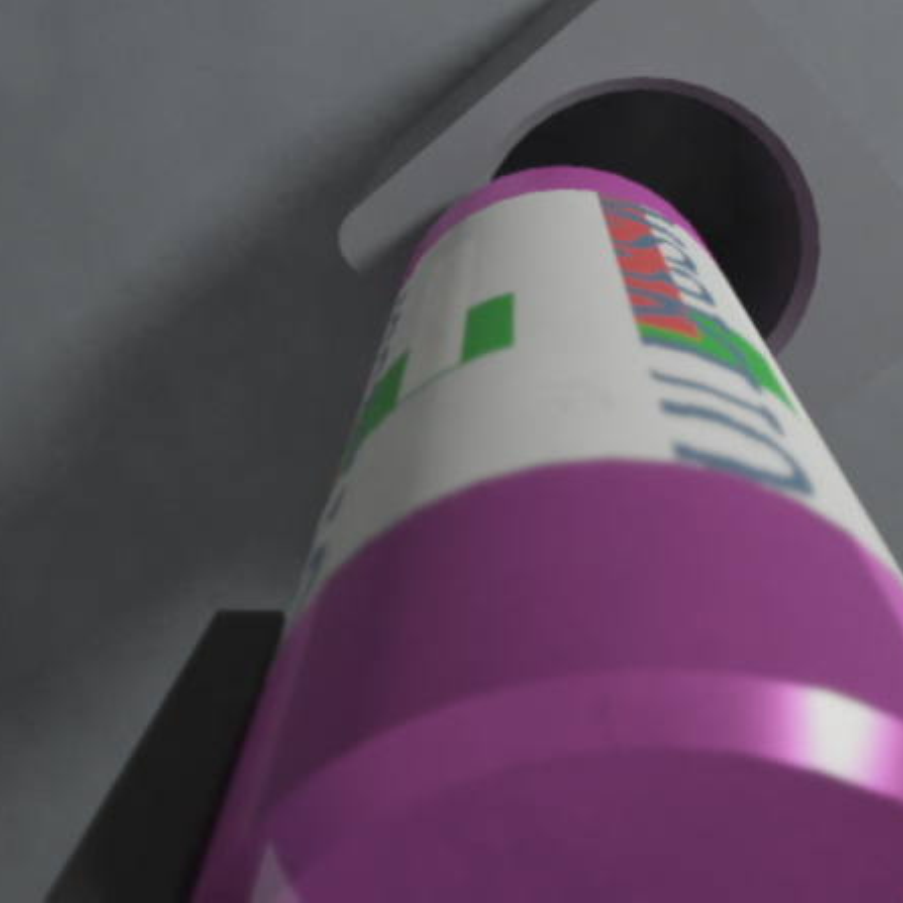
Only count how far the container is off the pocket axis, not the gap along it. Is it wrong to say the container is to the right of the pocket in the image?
Yes
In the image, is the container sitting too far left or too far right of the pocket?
Left
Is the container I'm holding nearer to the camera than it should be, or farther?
It's farther than it should be.
